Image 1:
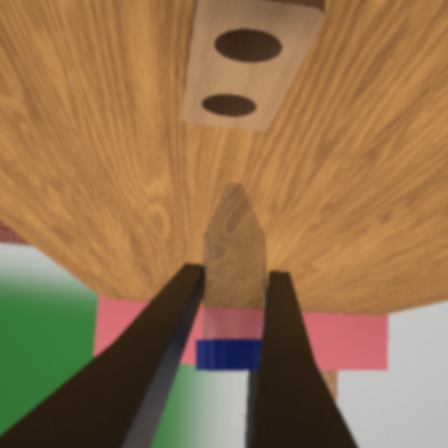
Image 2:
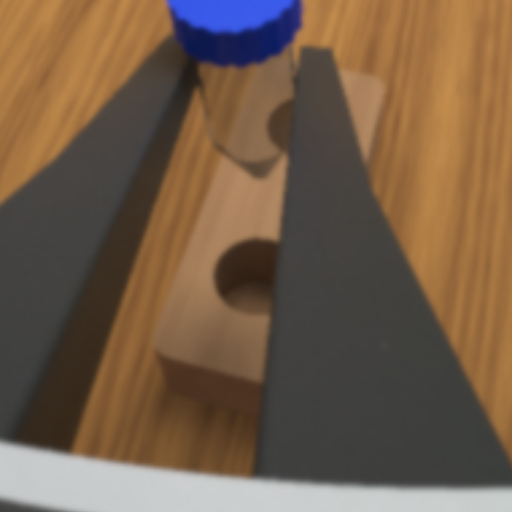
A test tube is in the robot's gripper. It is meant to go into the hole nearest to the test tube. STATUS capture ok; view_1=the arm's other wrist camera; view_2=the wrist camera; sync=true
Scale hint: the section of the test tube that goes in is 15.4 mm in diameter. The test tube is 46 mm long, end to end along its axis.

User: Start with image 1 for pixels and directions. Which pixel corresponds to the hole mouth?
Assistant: (248, 46)

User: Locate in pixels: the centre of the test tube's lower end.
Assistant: (234, 184)

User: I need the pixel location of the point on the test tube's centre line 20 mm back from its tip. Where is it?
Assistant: (234, 262)

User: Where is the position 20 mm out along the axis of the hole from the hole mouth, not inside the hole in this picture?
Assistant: (243, 111)

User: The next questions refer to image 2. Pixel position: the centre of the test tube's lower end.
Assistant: (260, 170)

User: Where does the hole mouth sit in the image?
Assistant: (258, 275)

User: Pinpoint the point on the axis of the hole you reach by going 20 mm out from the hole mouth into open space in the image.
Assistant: (255, 228)

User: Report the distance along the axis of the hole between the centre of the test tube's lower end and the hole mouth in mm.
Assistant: 40.3 mm

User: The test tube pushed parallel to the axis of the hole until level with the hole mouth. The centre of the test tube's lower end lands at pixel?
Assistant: (264, 276)

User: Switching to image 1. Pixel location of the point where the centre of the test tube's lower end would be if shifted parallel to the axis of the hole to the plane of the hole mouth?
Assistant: (243, 46)

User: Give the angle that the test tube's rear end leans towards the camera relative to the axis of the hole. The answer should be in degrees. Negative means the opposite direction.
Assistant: 0

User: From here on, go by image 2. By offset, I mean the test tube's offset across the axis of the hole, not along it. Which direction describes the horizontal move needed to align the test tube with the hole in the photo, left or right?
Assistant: Left

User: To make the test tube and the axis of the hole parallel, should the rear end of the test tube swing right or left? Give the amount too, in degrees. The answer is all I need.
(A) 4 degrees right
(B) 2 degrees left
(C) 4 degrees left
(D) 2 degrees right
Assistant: A

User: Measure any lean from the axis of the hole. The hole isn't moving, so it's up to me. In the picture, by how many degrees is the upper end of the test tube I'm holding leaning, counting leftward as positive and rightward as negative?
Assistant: 4°
